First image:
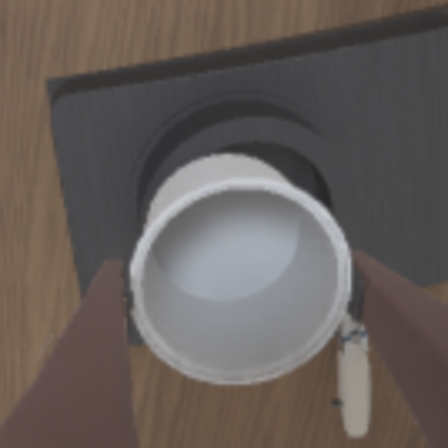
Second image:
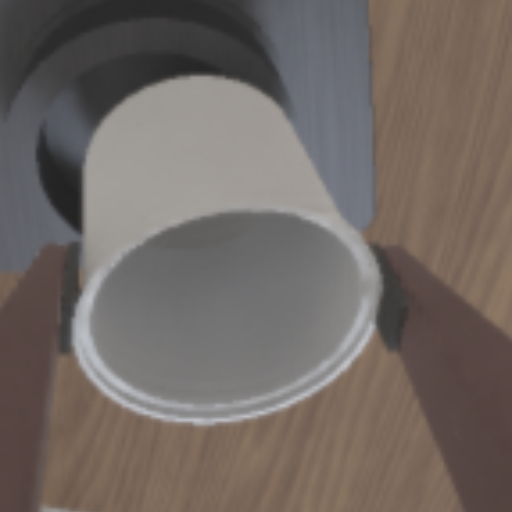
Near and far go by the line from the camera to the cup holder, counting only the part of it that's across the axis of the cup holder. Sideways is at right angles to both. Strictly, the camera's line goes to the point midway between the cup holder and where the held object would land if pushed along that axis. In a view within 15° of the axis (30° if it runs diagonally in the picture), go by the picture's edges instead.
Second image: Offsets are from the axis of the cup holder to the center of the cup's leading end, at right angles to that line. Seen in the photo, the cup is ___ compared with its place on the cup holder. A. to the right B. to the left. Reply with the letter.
A
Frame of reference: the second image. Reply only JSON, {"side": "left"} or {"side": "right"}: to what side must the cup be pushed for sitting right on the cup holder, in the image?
{"side": "left"}
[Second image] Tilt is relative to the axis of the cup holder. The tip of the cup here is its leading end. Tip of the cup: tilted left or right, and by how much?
Left by 3°
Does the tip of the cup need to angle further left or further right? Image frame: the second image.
Further right
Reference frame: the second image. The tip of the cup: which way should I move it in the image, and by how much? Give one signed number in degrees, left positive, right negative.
-3°
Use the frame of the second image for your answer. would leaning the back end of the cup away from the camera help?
no
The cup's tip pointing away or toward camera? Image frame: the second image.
toward
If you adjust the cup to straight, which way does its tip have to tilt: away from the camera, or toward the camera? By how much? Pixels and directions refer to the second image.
Away from the camera, 8 degrees
